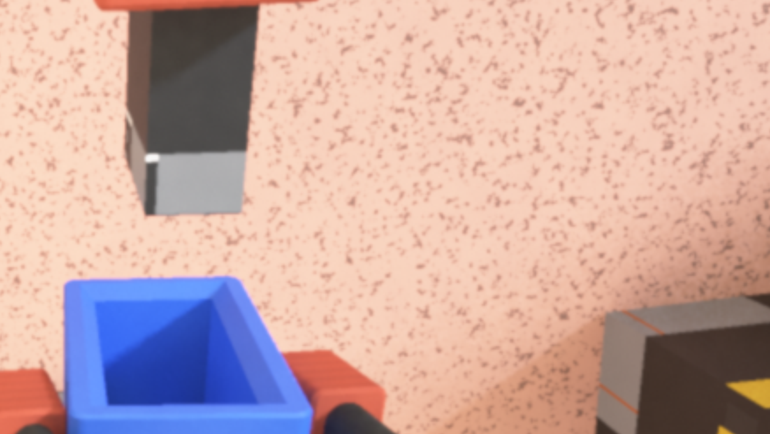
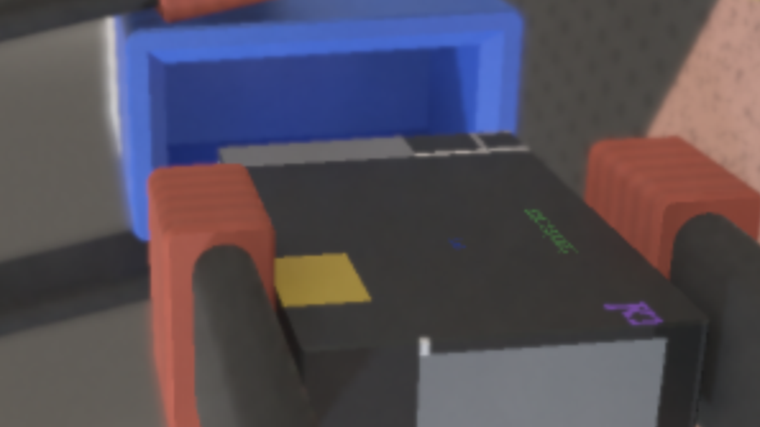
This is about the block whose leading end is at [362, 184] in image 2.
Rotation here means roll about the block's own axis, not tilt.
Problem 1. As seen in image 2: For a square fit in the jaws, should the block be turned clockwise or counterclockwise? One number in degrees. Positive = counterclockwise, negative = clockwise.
0

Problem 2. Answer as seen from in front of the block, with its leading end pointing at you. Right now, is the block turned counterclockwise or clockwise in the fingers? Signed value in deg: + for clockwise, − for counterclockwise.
0
